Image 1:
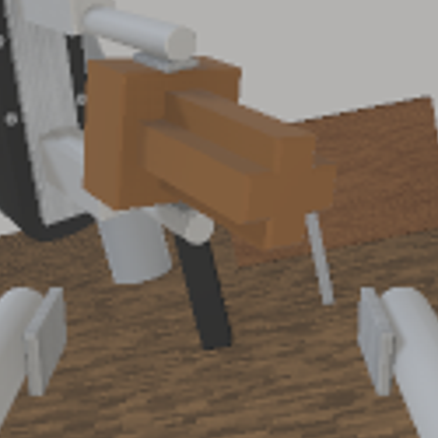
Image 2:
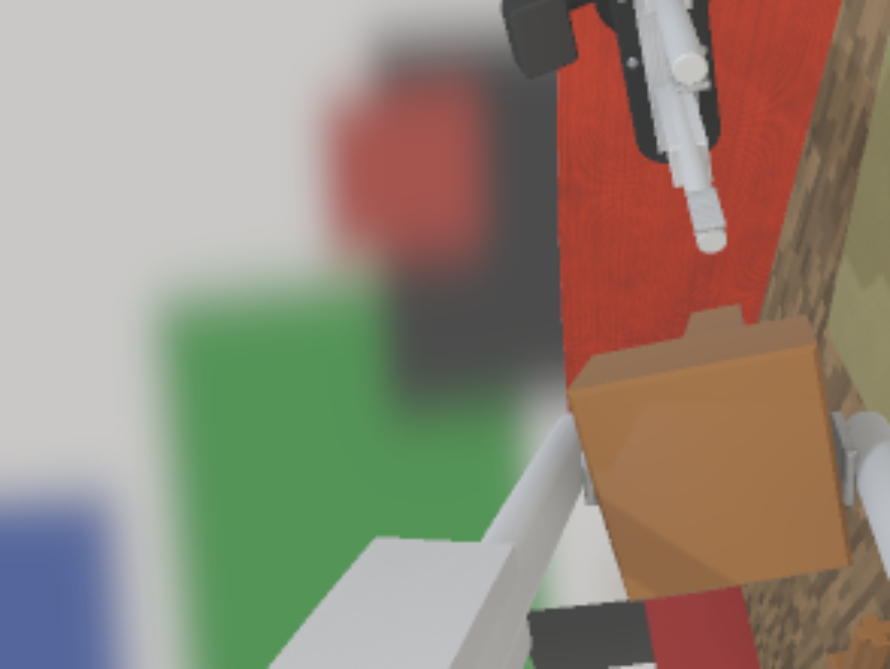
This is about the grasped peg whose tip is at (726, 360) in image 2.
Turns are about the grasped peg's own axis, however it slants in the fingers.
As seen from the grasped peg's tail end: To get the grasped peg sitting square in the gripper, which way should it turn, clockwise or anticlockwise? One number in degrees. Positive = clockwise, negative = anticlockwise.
11
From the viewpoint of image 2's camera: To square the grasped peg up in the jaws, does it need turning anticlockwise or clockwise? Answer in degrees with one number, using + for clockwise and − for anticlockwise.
11
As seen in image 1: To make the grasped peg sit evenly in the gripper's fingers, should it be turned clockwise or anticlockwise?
anticlockwise
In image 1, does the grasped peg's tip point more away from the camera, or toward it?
toward
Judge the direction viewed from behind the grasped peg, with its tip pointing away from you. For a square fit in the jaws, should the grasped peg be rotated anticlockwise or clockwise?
clockwise
